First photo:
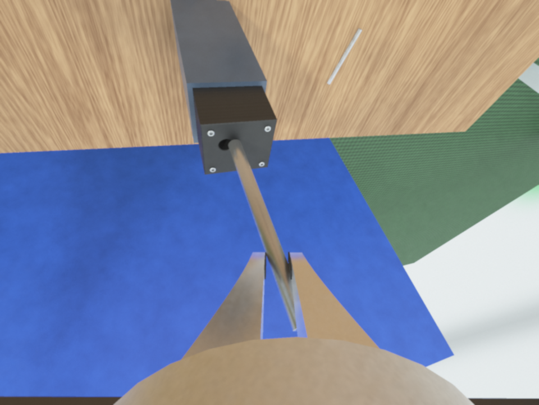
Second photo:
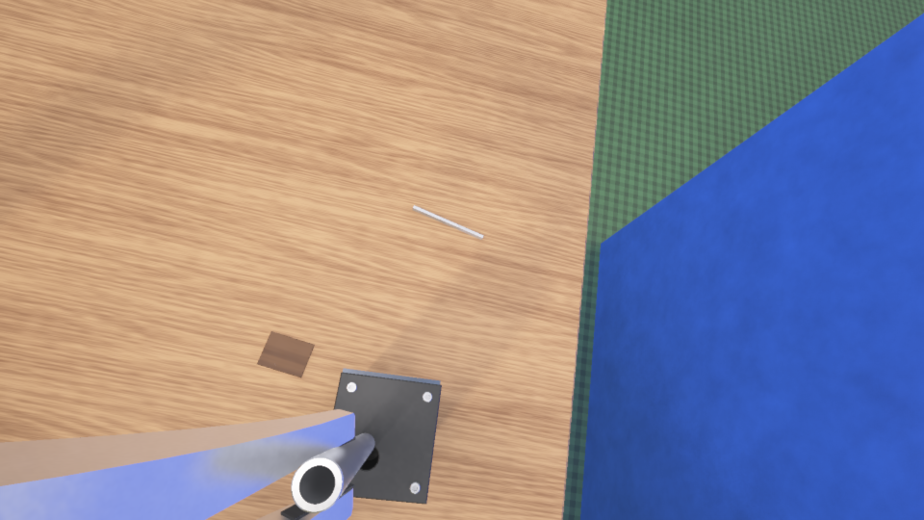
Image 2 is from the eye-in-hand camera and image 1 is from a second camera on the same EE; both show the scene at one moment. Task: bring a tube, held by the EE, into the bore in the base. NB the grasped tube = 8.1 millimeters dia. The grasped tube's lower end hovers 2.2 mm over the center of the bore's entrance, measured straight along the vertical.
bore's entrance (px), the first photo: (225, 145)
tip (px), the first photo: (234, 144)
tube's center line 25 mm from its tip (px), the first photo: (245, 174)
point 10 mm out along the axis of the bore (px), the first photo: (229, 156)
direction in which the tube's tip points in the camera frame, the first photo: [-0.32, -0.79, 0.53]
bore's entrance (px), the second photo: (367, 457)
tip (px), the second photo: (364, 444)
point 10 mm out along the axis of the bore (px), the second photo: (365, 461)
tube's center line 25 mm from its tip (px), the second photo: (359, 448)
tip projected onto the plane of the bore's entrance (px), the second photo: (364, 443)
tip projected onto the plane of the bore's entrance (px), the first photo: (233, 142)
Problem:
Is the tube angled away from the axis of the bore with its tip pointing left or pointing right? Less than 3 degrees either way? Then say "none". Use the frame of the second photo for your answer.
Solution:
none
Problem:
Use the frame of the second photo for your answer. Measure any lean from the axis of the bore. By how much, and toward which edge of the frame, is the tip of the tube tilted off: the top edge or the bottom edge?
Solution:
3° toward the bottom edge
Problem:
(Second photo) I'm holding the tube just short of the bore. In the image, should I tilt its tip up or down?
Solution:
Up
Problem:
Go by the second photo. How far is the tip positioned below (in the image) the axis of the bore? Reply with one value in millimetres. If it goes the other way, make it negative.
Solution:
-5.1
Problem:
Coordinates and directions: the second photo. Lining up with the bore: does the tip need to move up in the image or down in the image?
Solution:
down
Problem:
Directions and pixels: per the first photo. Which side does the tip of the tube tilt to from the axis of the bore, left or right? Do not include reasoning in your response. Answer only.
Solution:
left
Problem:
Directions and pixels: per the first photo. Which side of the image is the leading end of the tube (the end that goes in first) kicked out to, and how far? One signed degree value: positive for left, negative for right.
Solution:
3°
